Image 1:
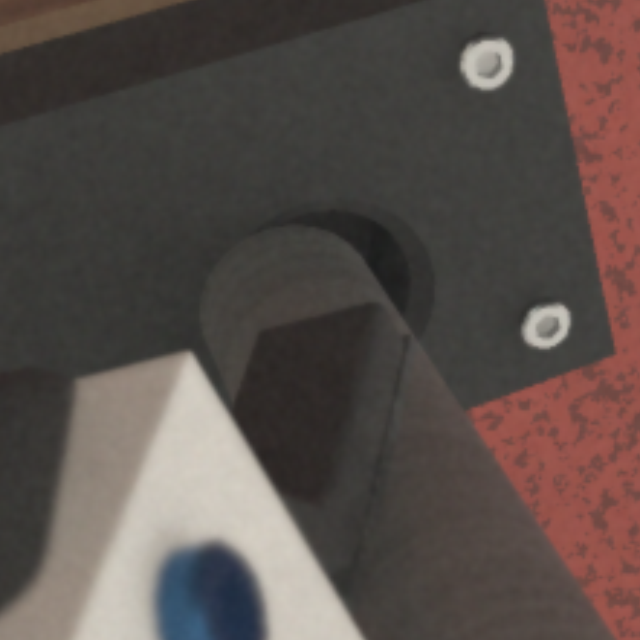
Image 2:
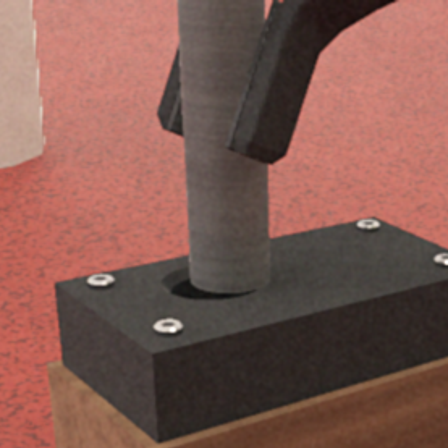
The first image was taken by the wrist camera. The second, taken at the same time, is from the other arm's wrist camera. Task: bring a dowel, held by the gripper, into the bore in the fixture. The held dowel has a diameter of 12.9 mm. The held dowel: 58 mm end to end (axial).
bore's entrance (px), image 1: x=329, y=300
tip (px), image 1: x=289, y=306
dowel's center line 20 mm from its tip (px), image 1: x=360, y=436
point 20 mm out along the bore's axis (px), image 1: x=405, y=428
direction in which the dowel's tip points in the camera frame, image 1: [-0.42, -0.44, 0.79]
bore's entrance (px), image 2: x=212, y=281
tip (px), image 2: x=230, y=278
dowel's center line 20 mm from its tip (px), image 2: x=226, y=157
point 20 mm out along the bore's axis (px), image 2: x=207, y=160
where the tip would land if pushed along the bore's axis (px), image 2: x=230, y=279
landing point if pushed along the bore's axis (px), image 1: x=288, y=305
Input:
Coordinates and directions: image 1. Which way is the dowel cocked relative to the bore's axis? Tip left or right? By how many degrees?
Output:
0°
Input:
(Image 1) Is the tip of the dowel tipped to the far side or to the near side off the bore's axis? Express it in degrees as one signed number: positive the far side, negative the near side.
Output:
0
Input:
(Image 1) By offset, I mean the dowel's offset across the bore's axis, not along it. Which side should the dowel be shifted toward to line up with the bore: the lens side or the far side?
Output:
the far side
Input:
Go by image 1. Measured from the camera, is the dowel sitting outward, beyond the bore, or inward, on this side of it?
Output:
Inward
